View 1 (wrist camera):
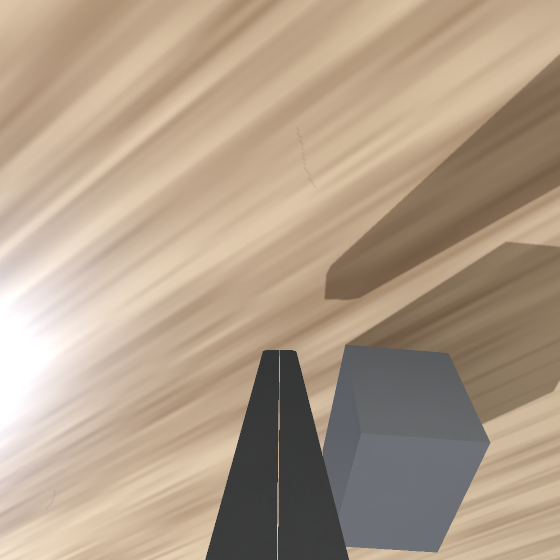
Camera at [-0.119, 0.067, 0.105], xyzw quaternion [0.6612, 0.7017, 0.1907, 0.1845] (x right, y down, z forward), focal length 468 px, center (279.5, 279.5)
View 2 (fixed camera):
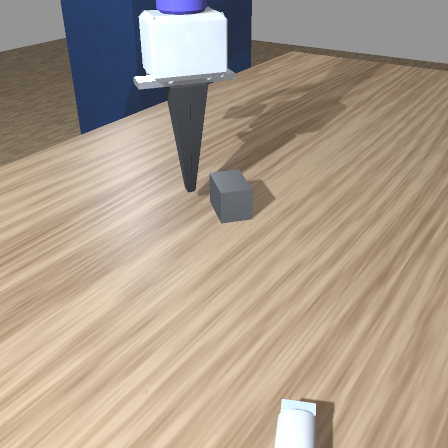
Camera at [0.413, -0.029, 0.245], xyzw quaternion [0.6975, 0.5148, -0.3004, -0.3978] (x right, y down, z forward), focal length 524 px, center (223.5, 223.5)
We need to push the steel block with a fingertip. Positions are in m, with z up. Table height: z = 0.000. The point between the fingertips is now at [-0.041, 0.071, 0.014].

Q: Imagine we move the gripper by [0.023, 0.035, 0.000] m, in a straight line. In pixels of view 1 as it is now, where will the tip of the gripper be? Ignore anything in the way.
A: [399, 429]

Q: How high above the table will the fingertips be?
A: 0.014 m

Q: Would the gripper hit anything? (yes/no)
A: yes
